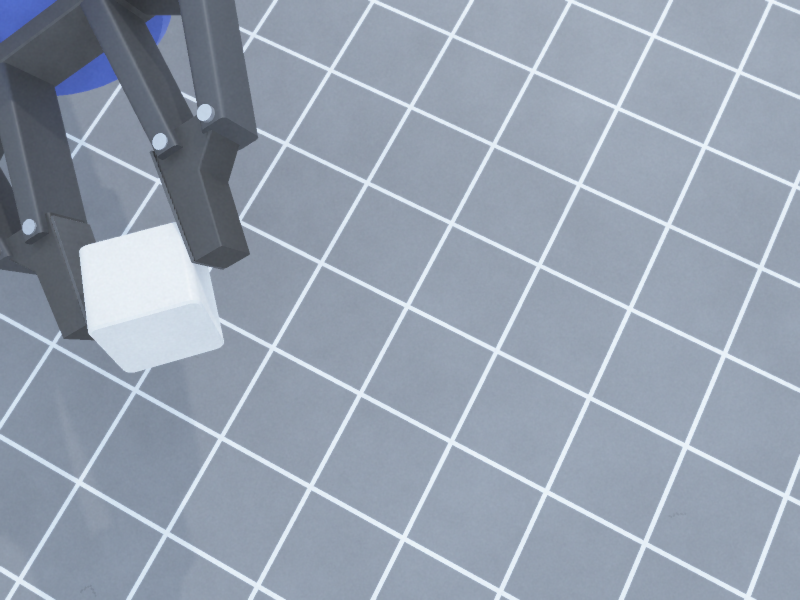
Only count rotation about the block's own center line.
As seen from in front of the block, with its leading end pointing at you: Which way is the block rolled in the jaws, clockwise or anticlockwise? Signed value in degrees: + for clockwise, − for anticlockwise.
24
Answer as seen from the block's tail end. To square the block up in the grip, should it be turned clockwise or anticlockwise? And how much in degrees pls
Clockwise, 24°
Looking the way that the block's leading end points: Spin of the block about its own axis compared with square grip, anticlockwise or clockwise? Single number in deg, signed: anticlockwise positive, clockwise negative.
24
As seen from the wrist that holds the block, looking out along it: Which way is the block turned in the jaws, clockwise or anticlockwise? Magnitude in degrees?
Anticlockwise, 24°
